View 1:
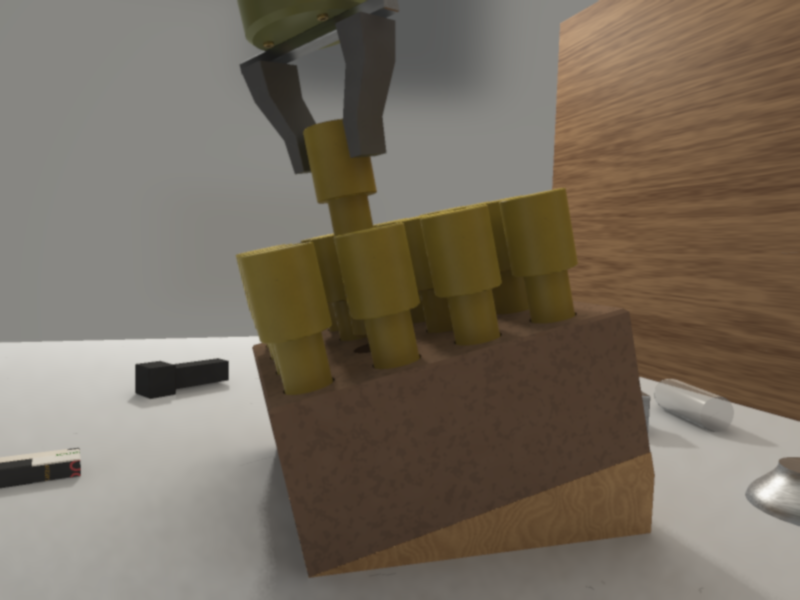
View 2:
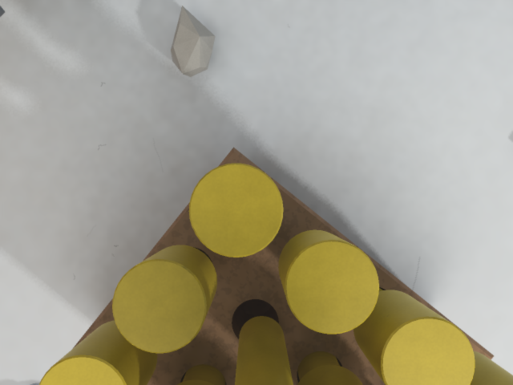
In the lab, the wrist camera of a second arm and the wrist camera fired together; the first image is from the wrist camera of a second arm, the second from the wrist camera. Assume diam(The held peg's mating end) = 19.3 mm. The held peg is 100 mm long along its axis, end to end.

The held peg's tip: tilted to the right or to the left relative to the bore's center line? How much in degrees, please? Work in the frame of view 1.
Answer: left, 1 deg

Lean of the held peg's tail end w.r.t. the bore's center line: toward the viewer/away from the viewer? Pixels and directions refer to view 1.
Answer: away

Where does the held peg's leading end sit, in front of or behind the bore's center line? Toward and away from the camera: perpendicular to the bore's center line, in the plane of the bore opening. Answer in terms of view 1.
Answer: behind

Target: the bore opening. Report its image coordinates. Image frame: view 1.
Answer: [375, 346]

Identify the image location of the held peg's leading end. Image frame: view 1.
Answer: [373, 333]

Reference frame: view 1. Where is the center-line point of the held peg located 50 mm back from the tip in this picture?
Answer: [353, 231]

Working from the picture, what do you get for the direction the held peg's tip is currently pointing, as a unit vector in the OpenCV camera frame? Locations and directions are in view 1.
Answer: [0.18, 0.98, 0.11]

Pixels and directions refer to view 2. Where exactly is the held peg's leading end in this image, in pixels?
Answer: [261, 336]

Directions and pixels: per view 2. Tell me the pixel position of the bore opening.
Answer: [255, 322]

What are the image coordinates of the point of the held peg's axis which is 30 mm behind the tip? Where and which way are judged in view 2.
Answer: [263, 371]

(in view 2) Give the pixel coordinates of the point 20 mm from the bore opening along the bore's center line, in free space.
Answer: [255, 339]

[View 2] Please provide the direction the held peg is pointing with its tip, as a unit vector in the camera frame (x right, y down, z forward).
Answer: [0.00, -0.04, 1.00]

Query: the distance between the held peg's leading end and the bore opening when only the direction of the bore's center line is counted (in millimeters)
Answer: 5 mm

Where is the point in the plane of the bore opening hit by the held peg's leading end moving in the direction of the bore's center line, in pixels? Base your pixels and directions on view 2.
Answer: [261, 332]

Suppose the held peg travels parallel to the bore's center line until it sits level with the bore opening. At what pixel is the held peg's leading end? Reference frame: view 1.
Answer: [375, 344]

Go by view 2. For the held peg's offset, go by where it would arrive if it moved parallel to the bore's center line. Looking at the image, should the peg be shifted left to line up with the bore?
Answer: Yes
